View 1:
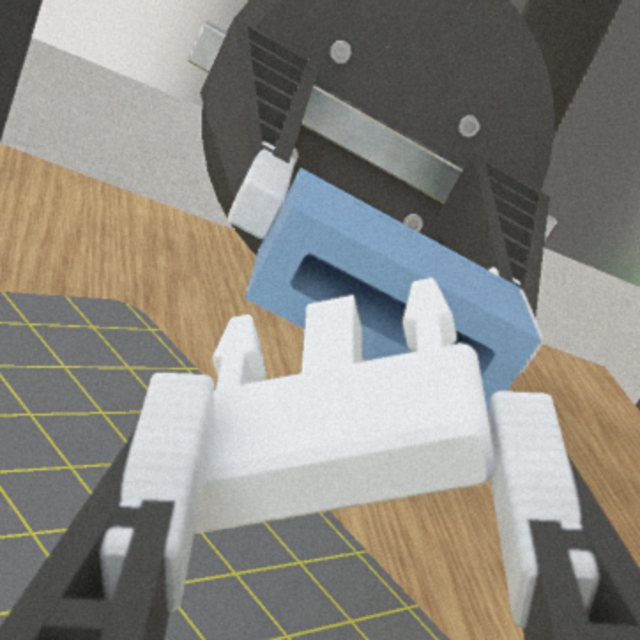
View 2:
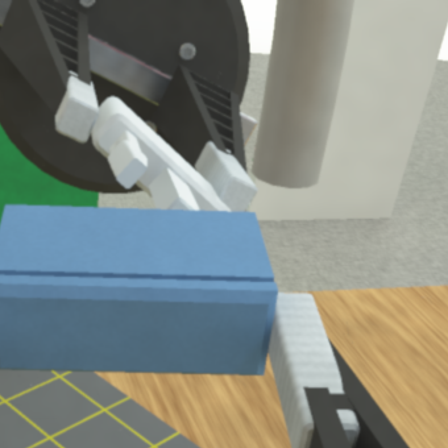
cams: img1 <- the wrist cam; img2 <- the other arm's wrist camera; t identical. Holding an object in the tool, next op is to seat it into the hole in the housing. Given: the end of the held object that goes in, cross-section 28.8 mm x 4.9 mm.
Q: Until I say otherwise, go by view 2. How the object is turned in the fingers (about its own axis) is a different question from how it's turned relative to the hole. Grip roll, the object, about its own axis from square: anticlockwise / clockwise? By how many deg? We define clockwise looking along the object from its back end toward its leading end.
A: 16° anticlockwise

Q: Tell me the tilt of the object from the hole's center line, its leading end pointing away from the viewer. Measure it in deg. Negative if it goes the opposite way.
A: -7

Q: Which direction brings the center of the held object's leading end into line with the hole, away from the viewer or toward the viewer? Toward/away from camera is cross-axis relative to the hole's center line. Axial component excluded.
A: Toward

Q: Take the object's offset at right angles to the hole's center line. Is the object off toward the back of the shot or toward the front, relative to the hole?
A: Toward the back

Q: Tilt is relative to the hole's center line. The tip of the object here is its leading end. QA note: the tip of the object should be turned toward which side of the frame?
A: Left

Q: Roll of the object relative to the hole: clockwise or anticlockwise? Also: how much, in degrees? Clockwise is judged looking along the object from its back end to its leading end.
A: 41° anticlockwise
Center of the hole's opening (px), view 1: (394, 319)
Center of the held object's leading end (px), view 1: (334, 315)
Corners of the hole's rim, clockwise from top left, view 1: (306, 251), (497, 351), (476, 384), (287, 286)
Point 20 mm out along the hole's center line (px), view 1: (399, 377)
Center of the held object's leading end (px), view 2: (181, 218)
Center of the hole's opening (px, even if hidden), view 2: (129, 248)
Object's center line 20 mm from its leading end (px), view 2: (166, 182)
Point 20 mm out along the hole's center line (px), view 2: (128, 193)
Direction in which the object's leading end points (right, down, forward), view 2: [0.09, 0.48, -0.87]
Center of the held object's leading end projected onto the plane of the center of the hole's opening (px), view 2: (186, 249)
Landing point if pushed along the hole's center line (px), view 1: (336, 287)

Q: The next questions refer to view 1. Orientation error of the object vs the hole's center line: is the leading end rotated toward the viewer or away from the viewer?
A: Toward

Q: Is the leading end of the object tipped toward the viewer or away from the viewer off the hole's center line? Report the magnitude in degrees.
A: 9° toward

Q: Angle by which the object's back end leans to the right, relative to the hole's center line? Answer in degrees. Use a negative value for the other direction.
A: 0

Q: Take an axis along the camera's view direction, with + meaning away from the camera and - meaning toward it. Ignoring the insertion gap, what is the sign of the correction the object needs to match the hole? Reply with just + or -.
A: +
